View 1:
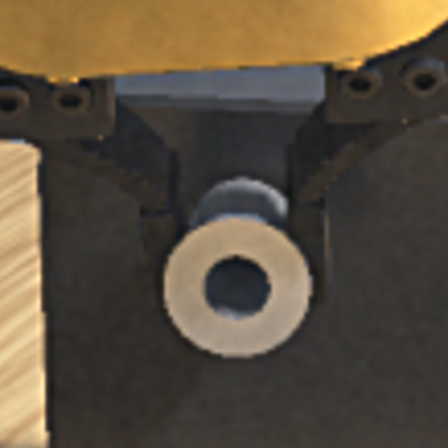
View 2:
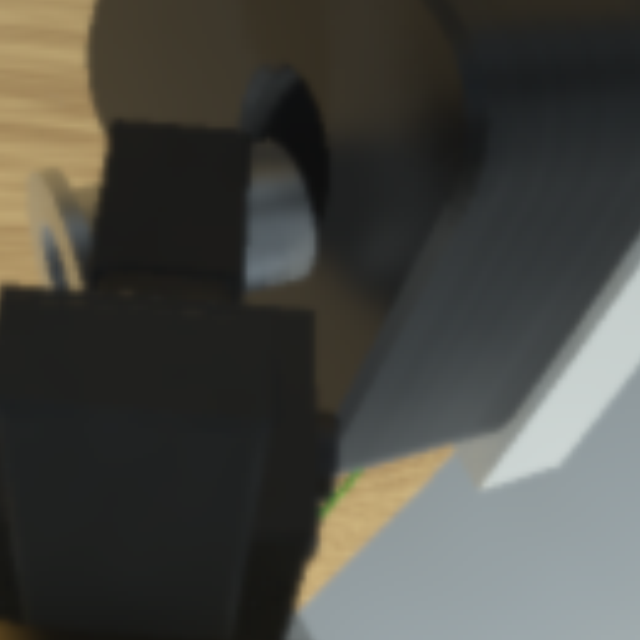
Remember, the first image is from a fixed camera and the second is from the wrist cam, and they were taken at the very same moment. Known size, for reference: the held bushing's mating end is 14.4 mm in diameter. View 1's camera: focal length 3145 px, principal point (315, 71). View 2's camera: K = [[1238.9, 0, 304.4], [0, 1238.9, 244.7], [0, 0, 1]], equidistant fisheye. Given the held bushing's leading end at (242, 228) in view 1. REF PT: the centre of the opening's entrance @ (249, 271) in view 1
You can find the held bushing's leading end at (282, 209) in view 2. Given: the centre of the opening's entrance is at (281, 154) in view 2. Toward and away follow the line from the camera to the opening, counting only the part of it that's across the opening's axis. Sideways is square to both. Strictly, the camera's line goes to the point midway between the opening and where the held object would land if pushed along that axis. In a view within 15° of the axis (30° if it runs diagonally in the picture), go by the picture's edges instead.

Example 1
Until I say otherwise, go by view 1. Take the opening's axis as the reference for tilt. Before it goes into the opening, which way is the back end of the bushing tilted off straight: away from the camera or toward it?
The back end is tilted 4° toward the camera.
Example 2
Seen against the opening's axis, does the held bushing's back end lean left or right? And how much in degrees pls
Right, 7°
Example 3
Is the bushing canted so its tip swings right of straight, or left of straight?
Left
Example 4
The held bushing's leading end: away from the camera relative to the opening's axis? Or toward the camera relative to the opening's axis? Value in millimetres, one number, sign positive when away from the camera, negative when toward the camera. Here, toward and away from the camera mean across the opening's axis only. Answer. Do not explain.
-6.9
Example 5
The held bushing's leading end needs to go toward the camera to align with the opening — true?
No
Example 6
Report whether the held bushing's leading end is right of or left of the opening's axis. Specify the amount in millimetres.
Left, 3.7 mm
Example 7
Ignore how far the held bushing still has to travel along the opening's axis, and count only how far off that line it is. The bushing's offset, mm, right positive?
-3.7 mm
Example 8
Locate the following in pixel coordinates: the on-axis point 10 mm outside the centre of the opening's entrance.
(236, 296)
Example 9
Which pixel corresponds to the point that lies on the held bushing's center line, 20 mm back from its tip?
(237, 276)
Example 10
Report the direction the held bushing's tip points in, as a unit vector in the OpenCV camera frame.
[0.01, -0.28, 0.96]
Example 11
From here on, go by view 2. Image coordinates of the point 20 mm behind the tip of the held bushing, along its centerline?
(96, 258)
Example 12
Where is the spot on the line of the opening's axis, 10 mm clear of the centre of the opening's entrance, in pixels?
(197, 164)
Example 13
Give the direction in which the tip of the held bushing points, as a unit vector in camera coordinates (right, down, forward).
[0.89, -0.24, 0.38]
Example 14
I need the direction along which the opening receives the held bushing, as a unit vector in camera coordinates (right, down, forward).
[0.87, -0.14, 0.48]
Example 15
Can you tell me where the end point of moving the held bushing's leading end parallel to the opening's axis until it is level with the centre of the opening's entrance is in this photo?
(312, 205)
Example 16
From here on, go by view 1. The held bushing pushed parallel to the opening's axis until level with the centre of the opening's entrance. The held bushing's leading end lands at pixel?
(247, 219)
